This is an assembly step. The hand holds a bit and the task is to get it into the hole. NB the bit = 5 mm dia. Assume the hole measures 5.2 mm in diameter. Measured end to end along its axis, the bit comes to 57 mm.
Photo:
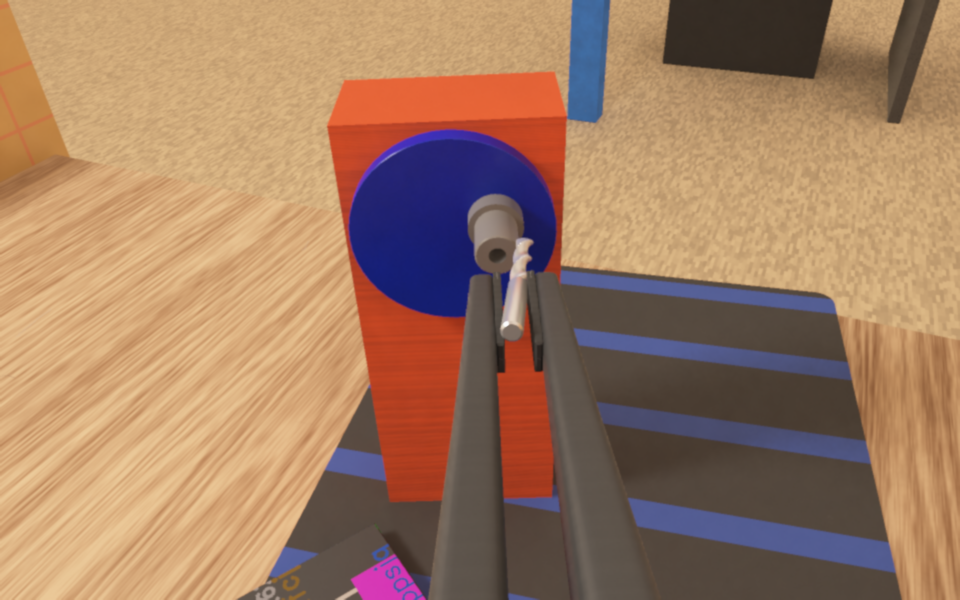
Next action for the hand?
Tilt the bit's back end 6° to the right and 12° further from the camera, pivoting on its leading end. Move the bit 8.1 mm to the left and 5.0 mm further from the camera. Then guide it straight in.
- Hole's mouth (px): [497, 255]
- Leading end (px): [524, 241]
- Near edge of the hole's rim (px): [496, 248]
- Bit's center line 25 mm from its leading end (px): [519, 275]
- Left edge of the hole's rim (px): [488, 256]
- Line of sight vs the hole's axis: 33°
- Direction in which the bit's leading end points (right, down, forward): [0.12, -0.42, 0.90]
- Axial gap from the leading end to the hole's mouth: 1.8 mm
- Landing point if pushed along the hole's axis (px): [524, 238]
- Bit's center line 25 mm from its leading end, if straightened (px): [530, 293]
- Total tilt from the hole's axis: 14°
